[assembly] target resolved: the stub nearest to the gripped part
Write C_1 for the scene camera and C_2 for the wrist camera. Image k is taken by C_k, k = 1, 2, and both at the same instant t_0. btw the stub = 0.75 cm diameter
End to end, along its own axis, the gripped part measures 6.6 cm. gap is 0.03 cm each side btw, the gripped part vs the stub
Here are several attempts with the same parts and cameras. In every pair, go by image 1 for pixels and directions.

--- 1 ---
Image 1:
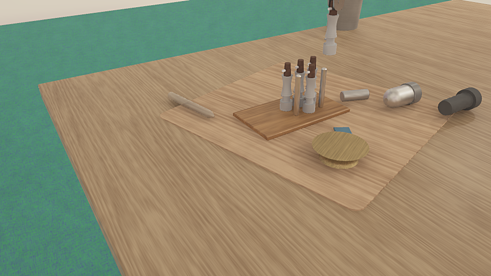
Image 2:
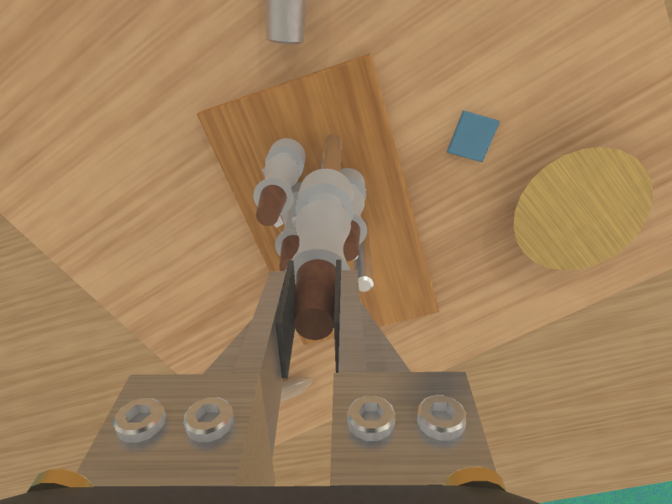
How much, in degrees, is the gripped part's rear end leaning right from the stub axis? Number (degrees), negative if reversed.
0
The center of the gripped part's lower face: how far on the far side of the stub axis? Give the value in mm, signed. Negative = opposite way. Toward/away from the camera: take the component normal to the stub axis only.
+2.8
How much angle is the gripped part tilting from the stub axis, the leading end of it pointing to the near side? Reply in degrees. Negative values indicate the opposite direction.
0
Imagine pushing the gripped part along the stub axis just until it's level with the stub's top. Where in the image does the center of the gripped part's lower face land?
[327, 67]
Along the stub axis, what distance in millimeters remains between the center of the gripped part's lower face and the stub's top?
19.6 mm

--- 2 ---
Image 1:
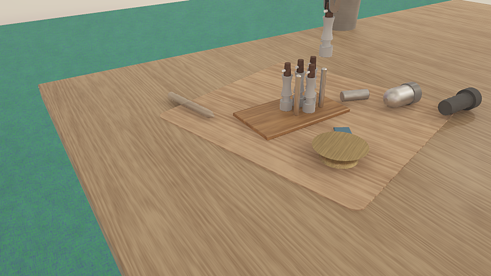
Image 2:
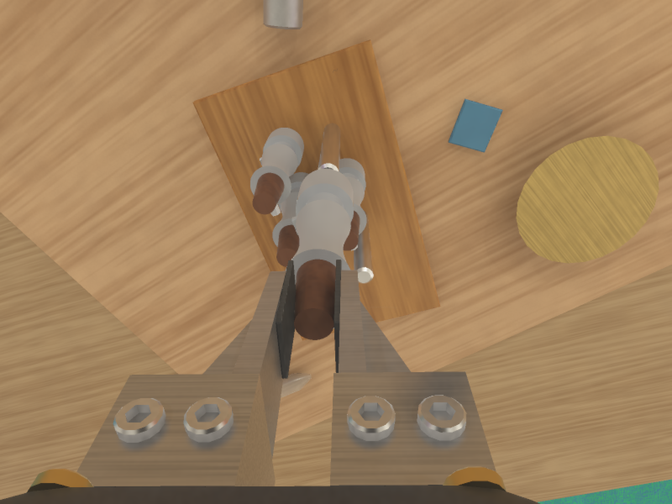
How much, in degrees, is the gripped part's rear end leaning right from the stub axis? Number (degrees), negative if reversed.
0
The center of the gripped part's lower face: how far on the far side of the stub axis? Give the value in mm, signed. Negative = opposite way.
0.0
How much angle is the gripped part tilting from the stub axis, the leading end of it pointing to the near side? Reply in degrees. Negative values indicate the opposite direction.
0
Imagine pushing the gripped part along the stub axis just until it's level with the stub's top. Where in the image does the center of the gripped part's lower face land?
[324, 68]
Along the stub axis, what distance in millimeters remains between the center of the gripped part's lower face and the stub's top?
17.5 mm

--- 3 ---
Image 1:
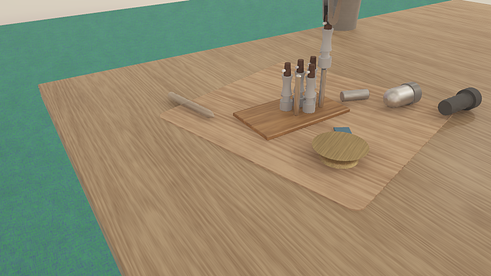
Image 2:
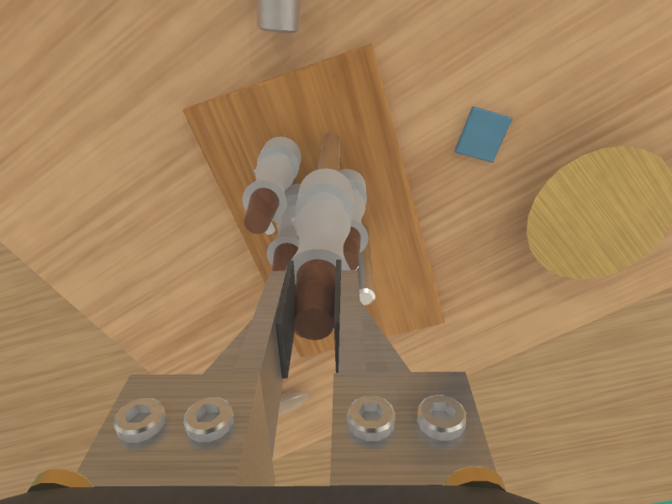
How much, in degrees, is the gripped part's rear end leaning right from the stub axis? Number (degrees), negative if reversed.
0
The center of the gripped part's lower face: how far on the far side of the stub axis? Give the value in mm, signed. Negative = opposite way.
0.0
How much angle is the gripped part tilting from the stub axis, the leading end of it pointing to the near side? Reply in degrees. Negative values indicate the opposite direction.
0
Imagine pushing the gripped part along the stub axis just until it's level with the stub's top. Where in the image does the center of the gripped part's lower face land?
[324, 68]
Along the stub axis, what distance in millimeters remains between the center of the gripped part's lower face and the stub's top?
2.8 mm
